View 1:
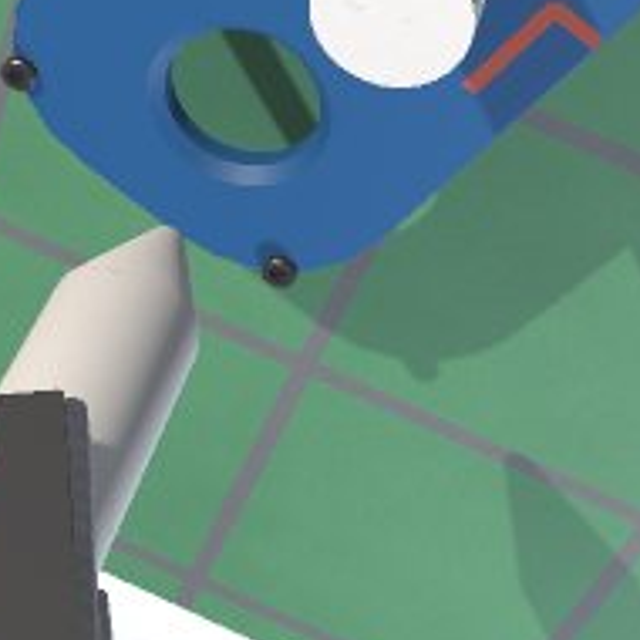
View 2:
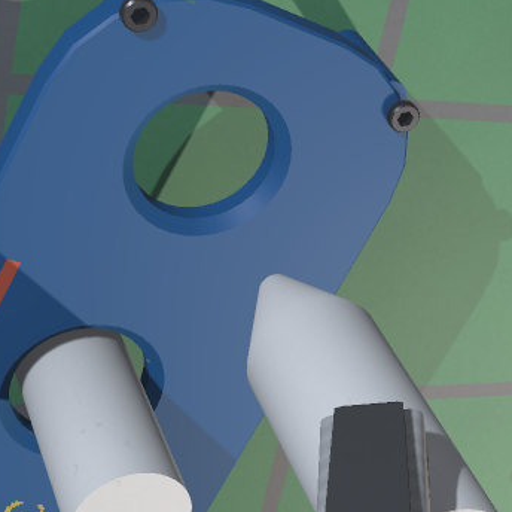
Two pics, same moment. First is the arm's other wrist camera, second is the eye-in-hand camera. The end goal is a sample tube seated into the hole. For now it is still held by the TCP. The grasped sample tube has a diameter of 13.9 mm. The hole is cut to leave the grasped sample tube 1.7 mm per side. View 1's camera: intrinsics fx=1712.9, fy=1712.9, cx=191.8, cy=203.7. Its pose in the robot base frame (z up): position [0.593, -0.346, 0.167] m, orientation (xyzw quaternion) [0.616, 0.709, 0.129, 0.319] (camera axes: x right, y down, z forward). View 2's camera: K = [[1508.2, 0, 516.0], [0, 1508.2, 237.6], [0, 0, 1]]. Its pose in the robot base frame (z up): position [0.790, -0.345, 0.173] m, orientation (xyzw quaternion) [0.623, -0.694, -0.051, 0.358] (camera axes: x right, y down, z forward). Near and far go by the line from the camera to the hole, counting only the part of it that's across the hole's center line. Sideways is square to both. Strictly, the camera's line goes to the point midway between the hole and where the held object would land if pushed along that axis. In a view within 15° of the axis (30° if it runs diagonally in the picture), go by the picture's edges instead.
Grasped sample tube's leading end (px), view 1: (167, 240)
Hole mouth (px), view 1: (237, 106)
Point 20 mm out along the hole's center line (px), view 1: (181, 215)
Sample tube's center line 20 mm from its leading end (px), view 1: (96, 378)
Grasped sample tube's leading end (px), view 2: (274, 287)
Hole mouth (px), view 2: (209, 162)
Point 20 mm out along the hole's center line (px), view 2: (260, 250)
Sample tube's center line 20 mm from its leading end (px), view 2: (339, 399)
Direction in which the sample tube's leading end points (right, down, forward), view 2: [-0.43, -0.52, 0.74]
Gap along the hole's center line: 26 mm
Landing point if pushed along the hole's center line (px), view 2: (207, 171)
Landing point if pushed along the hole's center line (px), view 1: (241, 97)
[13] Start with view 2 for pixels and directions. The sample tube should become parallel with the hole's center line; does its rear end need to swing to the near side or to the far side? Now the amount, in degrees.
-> 0°
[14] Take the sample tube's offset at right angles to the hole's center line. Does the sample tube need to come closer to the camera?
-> Yes.
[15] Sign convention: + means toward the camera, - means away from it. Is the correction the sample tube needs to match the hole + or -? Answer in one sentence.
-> The correction is +.
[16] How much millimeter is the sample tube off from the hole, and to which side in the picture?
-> 1 mm to the left
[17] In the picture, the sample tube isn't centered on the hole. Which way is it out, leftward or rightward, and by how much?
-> Leftward, 1 mm
